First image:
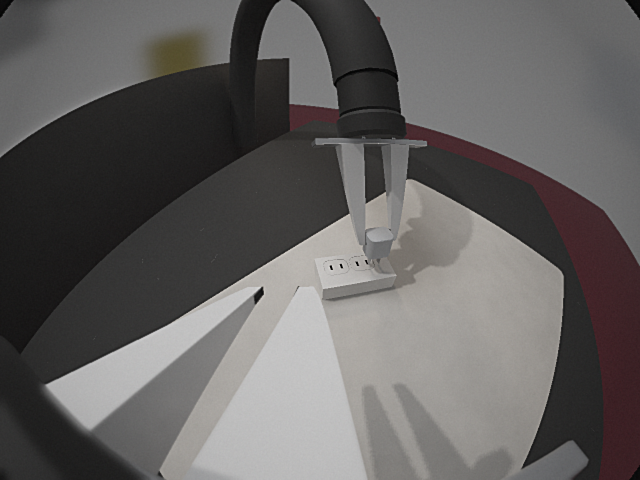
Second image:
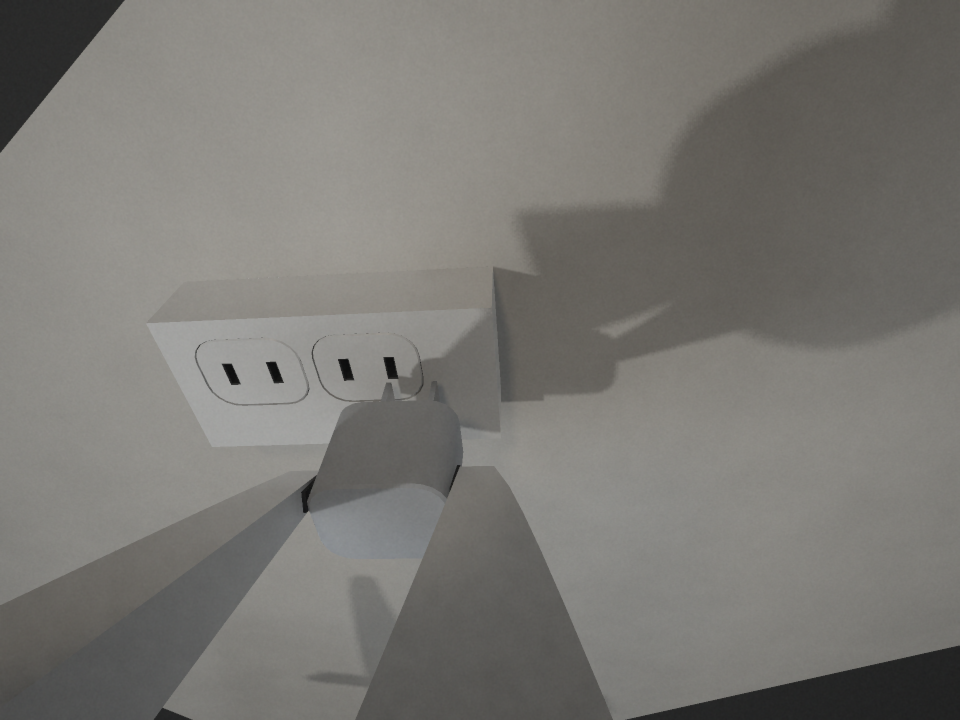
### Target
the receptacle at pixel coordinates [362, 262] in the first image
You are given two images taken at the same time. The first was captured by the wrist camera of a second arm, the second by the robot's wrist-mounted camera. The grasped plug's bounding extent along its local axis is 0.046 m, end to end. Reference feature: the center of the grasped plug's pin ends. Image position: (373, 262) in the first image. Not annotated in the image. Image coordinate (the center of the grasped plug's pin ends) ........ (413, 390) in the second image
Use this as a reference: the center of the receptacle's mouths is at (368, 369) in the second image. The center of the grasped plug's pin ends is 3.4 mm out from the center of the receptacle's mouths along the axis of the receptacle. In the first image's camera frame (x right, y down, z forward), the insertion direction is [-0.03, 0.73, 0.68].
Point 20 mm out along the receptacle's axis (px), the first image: (364, 251)
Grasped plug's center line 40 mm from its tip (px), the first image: (378, 237)
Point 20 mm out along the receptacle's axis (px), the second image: (353, 418)
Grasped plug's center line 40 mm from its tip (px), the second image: (387, 503)
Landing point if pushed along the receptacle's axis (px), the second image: (414, 382)
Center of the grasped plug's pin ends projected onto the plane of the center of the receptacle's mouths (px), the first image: (372, 264)

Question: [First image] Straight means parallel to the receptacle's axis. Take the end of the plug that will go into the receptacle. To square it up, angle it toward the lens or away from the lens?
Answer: Away from the lens

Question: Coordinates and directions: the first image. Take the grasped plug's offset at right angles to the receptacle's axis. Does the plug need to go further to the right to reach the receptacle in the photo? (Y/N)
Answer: N

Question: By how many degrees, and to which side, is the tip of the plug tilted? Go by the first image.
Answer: 2° to the right

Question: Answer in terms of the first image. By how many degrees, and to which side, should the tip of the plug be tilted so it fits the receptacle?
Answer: 2° to the left

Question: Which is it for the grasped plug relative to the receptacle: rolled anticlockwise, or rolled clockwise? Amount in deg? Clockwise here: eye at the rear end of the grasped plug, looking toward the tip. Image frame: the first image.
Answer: 0 degrees

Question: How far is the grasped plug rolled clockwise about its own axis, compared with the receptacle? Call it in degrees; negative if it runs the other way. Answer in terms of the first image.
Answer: 0

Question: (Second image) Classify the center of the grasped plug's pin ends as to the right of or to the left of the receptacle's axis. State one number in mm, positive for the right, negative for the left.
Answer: 13.4

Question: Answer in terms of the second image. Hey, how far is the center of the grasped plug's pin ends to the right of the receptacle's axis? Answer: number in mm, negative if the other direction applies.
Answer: 13.4
